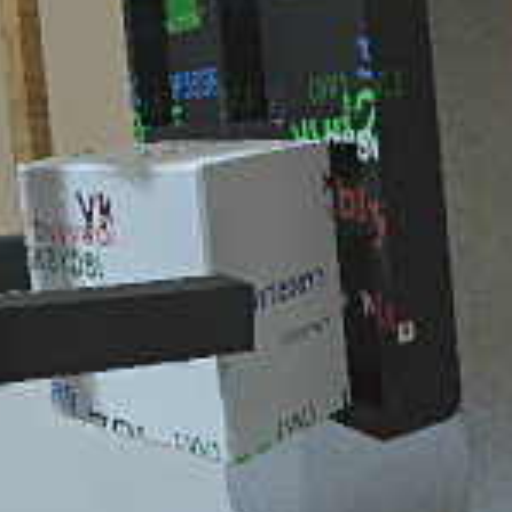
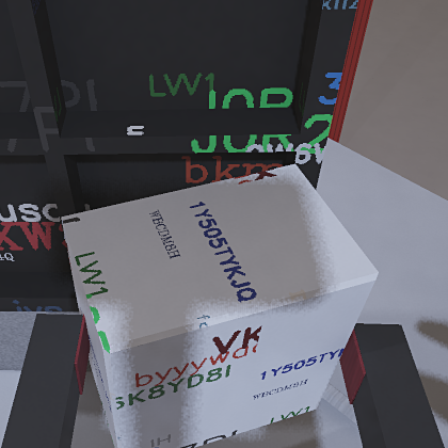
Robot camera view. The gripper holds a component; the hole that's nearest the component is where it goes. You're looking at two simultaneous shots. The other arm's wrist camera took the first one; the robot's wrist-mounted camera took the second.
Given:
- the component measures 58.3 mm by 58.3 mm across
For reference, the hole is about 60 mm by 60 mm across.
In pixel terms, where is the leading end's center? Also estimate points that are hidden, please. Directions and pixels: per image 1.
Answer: (240, 265)

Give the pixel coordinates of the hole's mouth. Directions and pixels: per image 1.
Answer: (300, 266)

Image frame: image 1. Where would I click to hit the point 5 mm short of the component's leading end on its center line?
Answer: (225, 270)

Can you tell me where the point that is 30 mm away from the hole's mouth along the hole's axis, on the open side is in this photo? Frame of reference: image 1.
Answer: (186, 290)

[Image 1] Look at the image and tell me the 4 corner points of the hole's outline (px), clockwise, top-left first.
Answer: (231, 143), (358, 141), (384, 411), (257, 362)

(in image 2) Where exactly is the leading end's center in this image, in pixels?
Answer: (178, 268)

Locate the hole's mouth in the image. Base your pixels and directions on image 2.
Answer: (179, 235)

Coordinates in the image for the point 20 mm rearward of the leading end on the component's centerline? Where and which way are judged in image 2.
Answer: (205, 324)

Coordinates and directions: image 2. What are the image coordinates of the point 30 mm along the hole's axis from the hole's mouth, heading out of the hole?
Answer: (177, 316)

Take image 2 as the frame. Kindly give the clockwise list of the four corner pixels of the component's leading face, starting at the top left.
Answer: (65, 216), (289, 165), (258, 305), (89, 351)

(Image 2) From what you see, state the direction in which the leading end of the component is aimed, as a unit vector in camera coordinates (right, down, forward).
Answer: [-0.31, -0.74, 0.60]

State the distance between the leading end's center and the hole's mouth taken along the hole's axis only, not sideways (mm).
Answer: 15.9

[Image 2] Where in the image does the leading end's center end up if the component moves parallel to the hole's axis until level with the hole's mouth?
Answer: (179, 228)

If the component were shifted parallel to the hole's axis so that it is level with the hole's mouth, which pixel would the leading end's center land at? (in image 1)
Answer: (299, 253)

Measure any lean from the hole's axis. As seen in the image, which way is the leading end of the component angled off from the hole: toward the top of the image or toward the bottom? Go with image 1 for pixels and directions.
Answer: top

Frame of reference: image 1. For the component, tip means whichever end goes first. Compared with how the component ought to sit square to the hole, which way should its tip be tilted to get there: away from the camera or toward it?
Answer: Toward it

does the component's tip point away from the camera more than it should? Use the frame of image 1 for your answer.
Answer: yes

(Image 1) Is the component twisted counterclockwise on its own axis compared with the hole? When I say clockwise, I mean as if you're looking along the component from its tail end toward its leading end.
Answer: No

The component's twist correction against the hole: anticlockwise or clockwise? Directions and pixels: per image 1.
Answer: The twist correction is anticlockwise.
